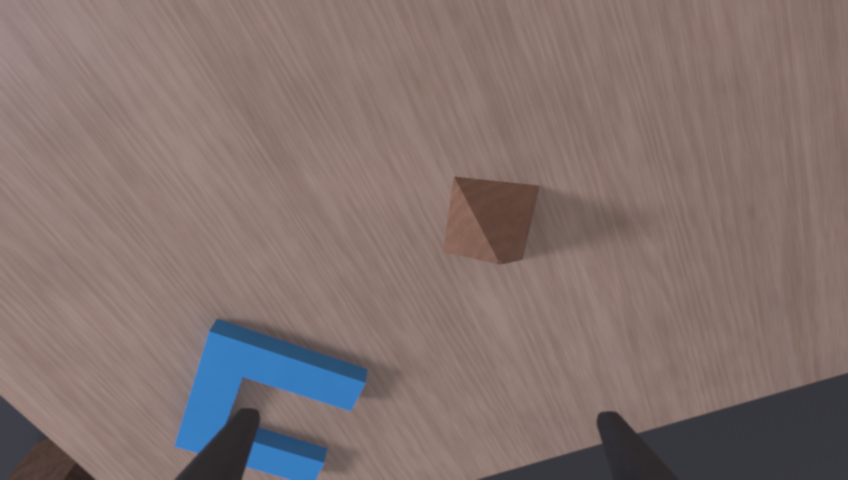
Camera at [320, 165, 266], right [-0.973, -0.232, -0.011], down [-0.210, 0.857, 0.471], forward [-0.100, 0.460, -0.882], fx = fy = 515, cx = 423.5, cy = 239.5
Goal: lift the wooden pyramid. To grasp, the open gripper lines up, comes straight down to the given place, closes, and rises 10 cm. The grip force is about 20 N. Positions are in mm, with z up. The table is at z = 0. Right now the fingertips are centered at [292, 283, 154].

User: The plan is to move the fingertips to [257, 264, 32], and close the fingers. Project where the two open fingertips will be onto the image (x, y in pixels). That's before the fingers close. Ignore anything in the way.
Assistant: [402, 215] and [606, 216]

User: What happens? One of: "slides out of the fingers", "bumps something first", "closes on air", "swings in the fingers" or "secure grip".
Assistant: closes on air

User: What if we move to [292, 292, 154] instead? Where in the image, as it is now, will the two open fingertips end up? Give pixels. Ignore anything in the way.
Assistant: [257, 436] and [585, 439]

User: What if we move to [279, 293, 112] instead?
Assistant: [323, 356] and [589, 358]

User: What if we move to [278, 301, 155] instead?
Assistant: [295, 466] and [616, 470]

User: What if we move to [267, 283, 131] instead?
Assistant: [352, 377] and [646, 379]

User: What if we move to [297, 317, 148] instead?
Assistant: [242, 471] and [540, 474]

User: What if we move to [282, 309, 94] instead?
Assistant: [318, 356] and [555, 358]

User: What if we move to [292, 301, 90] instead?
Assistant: [299, 331] and [537, 333]

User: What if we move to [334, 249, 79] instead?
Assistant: [214, 190] and [474, 191]
